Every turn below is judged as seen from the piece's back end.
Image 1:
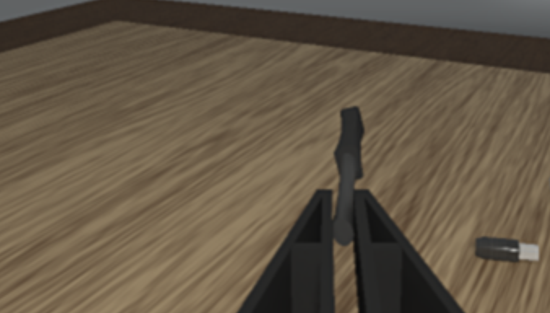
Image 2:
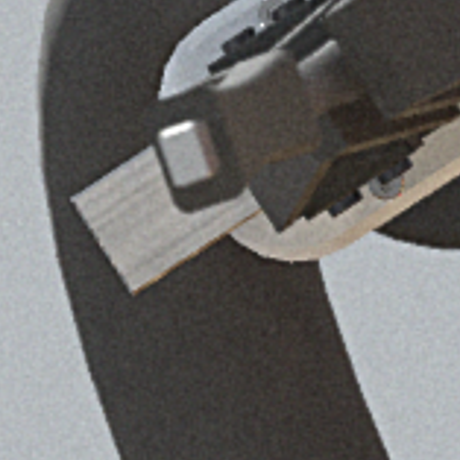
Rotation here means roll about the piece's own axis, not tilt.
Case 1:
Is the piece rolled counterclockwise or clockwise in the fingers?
Counterclockwise

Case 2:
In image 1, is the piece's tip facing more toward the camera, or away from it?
Away

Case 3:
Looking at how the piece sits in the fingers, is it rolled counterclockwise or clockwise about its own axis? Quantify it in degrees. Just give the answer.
14° counterclockwise
